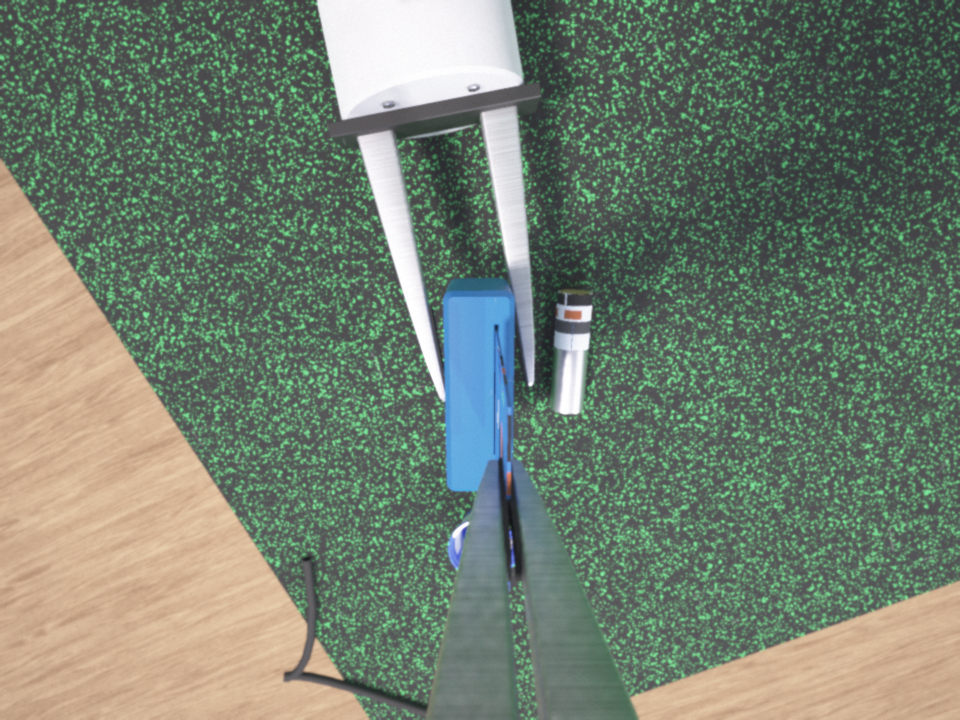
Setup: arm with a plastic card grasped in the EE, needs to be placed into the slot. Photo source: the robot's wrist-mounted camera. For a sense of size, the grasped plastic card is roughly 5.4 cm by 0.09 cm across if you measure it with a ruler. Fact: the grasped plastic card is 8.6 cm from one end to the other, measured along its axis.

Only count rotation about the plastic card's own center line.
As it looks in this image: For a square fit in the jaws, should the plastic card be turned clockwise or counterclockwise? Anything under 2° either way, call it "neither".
neither
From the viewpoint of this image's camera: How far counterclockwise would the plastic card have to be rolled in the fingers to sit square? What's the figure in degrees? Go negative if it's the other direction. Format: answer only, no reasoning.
0
